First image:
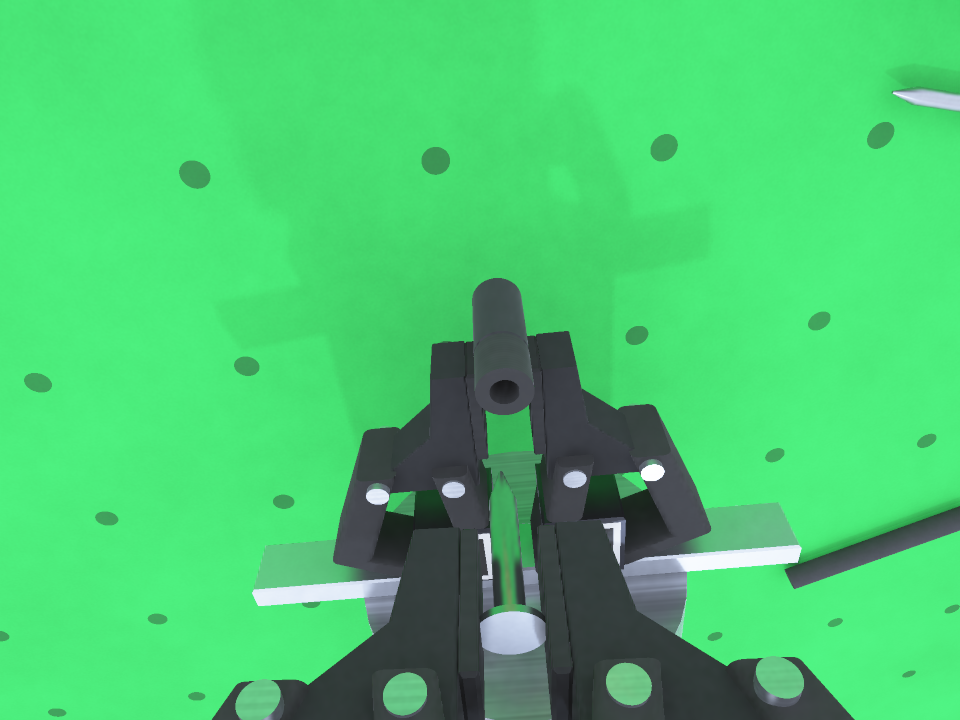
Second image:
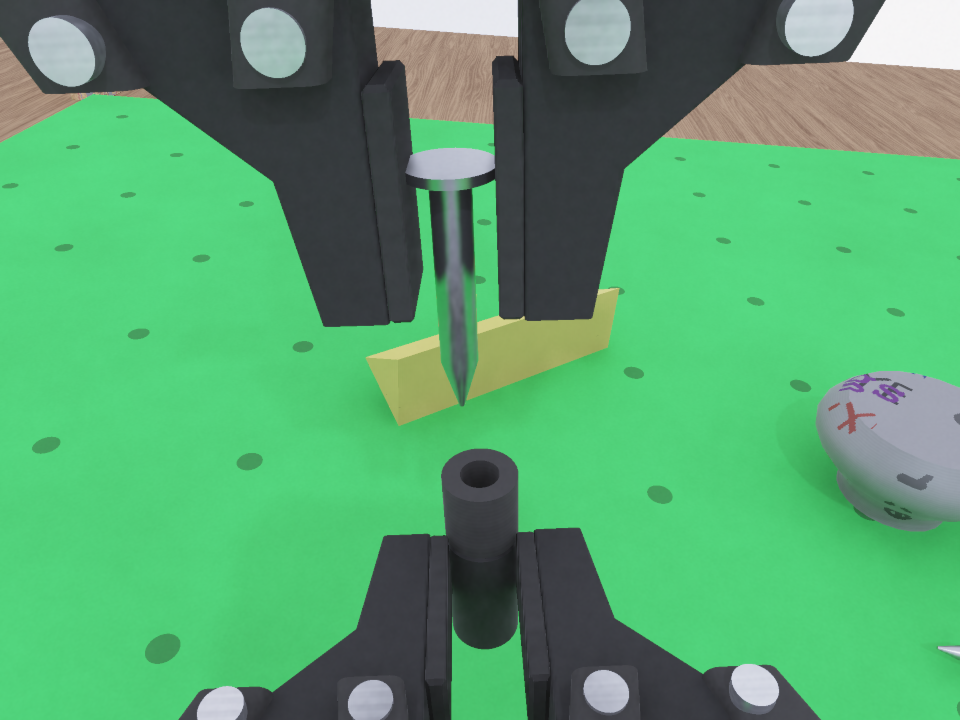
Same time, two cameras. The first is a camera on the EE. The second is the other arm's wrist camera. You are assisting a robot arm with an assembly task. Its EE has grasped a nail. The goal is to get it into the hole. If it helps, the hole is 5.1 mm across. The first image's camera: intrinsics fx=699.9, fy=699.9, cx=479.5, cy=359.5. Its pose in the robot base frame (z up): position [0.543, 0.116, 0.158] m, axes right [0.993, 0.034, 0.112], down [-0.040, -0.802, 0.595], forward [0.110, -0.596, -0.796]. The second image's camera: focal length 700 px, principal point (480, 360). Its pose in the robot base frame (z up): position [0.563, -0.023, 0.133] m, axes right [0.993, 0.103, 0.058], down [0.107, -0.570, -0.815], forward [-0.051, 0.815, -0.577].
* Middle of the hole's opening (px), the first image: (504, 392)
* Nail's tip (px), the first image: (500, 472)
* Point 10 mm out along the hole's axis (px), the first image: (508, 432)
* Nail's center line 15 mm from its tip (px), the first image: (506, 550)
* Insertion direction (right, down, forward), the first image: [-0.02, -0.58, 0.81]
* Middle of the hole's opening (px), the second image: (479, 473)
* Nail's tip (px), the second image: (462, 404)
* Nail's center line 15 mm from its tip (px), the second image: (455, 285)
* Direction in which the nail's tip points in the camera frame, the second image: [0.03, 0.83, 0.56]
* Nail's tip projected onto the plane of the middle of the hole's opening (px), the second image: (466, 497)
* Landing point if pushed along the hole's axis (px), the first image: (496, 412)
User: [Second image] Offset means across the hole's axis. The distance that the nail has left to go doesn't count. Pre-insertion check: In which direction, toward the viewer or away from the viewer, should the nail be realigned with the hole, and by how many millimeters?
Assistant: Away from the viewer, 4.1 mm
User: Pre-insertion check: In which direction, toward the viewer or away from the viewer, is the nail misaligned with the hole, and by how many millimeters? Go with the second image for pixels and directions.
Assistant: Toward the viewer, 4.1 mm
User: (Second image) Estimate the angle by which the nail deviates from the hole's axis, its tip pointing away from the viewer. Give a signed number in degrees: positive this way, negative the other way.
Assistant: 0
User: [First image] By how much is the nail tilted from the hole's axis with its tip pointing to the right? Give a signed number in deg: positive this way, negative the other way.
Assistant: 0
